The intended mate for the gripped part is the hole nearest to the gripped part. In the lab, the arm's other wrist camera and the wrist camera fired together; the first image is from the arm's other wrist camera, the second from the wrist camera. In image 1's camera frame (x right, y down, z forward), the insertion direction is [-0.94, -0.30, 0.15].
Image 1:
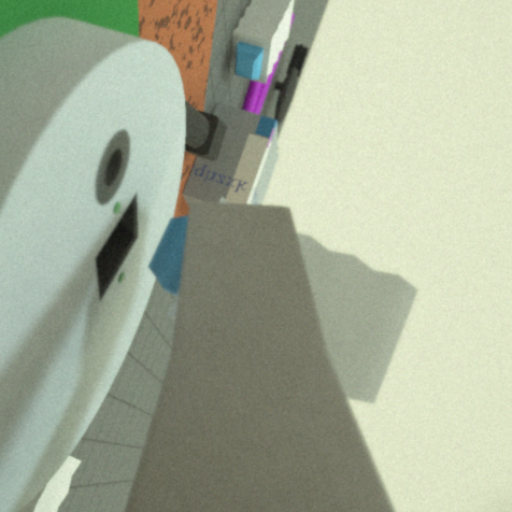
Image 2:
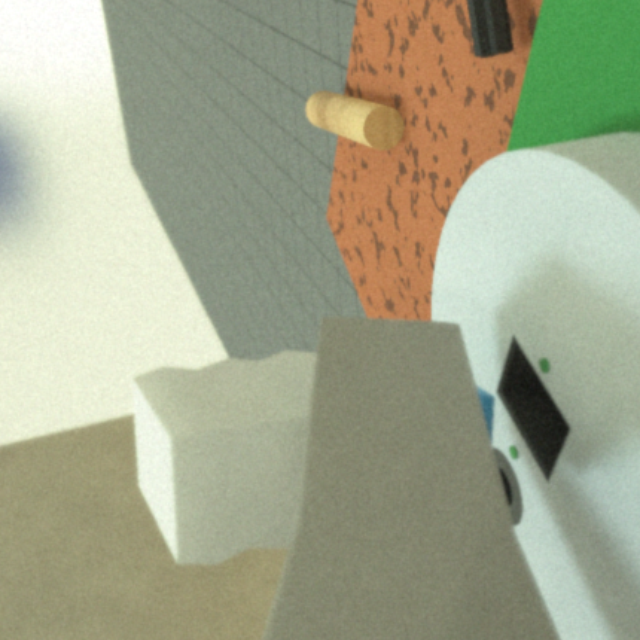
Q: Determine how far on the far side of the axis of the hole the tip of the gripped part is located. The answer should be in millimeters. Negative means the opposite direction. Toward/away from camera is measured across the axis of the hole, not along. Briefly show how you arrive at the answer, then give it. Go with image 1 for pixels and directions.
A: Image 1: tip at x=160, y=244, hole at x=118, y=246
Image 2: tip at x=475, y=408, hole at x=530, y=408
Let g be the gap along the axis, d the offset away from image 1's camera, and s the offset downward in image 1
s ≈ -2.6 mm
In image 1 it looks 6.7 mm out along the axis: 0.95 g + 0.3 d = 6.7
In image 2 it looks -1.9 mm across the axis (down is positive): -0.92 d + 0.39 s = -1.9
Solving: g = 6.7 mm, d = 1.0 mm
So: +1.0
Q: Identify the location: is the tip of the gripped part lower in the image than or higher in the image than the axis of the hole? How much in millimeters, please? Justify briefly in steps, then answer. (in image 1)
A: Tip at x=160, y=244, hole at x=118, y=246
Gap along the axis ≈ 6.7 mm
Pushed straight in, it lands at x=125, y=232
Its miss has a component of 15.2 px up in the image
Scale that way ≈ 5.8 px/mm
Offset = 15.2 / 5.8 = 2.6 mm
So: 2.6 mm higher
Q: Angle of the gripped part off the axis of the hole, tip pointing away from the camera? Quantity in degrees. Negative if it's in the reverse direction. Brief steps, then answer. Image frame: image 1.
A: If it were straight, the gripped part would be seen about 76° from end-on
It's seen about 83° from end-on
Its tail end leans 83 - 76 = 7° away from the camera, so its tip points towards the camera
So: -7
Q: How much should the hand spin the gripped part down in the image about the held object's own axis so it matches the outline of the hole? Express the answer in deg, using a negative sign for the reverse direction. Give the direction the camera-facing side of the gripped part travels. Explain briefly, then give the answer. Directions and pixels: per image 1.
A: Across its tip, its midline runs from x=149, y=268 to x=171, y=221
Matched to the hole, that would run from x=150, y=263 to x=171, y=226
So it's rolled about 30° down in the image
So: -30
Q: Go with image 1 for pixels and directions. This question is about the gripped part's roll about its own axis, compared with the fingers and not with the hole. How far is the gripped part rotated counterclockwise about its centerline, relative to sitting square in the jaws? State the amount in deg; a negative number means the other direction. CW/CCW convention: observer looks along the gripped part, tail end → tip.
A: +30
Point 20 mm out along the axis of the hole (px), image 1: x=227, y=283
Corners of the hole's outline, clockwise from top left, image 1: x=135, y=195, x=137, y=237, x=101, y=298, x=96, y=258
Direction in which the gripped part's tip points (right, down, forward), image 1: [-0.91, -0.41, 0.03]
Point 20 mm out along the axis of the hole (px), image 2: x=389, y=447
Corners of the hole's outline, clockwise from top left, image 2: x=514, y=339, x=568, y=427, x=547, y=477, x=498, y=392
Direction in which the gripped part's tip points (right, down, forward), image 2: [0.90, -0.11, 0.42]
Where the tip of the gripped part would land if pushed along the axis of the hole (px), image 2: x=520, y=396
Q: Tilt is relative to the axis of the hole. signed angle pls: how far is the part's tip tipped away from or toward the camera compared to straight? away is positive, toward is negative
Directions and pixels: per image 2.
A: +8°
